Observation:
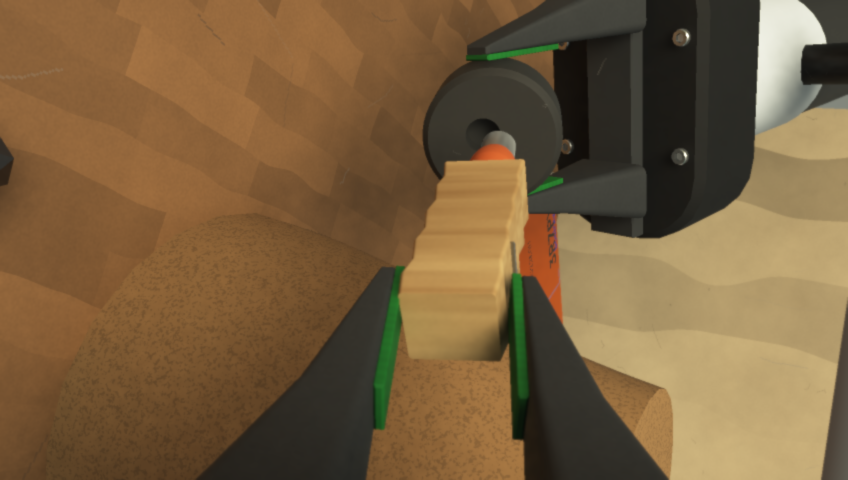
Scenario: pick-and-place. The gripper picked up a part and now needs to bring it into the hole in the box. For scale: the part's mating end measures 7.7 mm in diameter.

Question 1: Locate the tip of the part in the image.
(498, 146)
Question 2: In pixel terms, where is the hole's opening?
(483, 135)
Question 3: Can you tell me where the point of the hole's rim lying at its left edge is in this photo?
(465, 131)
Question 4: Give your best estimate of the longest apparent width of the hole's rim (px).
35
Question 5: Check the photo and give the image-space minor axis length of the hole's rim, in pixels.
34
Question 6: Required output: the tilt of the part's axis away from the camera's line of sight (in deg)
25
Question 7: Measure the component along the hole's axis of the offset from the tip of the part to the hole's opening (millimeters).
19.6
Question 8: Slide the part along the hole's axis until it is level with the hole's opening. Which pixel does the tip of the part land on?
(503, 122)
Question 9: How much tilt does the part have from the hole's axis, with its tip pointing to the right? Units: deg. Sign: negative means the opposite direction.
2
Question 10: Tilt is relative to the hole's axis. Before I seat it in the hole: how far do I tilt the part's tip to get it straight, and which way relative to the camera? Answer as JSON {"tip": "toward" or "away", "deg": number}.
{"tip": "away", "deg": 8}
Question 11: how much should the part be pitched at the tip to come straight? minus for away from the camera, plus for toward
-8°
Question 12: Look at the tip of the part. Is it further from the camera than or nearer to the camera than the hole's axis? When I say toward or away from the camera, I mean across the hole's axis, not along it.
nearer
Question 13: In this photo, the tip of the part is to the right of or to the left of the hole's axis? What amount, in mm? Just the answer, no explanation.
4.1 mm right
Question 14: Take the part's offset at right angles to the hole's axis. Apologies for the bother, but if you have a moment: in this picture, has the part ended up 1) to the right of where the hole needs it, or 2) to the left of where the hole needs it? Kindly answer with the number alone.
1
